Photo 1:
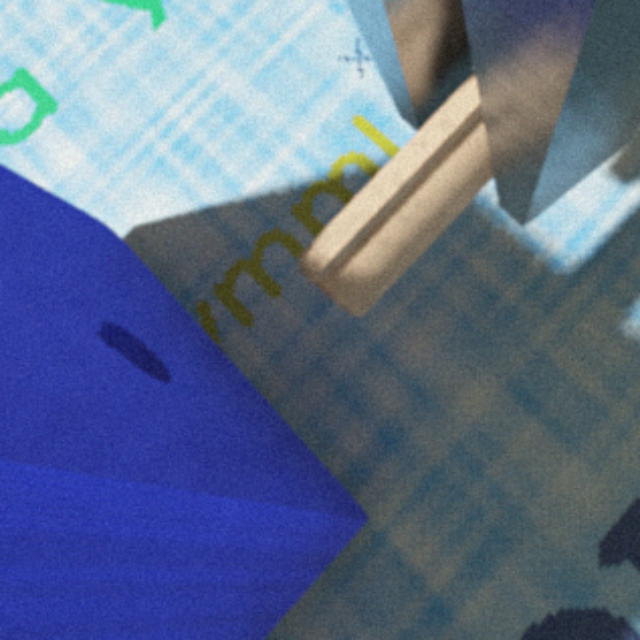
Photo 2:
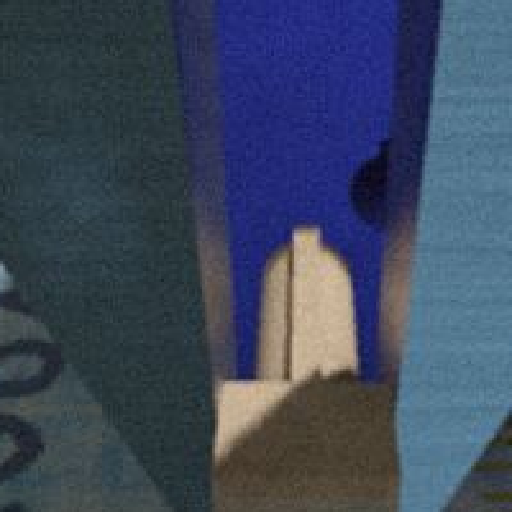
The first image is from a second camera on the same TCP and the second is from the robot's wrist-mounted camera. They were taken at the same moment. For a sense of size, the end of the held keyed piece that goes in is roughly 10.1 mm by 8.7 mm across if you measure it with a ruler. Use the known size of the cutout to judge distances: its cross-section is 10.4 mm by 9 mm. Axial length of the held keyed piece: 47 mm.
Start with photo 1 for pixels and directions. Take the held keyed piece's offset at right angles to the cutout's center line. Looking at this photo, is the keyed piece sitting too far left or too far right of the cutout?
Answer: It's sitting too far right.
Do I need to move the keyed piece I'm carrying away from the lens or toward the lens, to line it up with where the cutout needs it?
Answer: I need to move it away from the lens.
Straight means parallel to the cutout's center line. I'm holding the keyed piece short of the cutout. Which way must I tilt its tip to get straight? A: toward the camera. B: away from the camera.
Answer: A
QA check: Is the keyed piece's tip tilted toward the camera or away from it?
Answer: The tip is tilted 4.0° away from the camera.
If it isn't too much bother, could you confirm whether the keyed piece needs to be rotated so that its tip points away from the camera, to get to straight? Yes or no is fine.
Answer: No
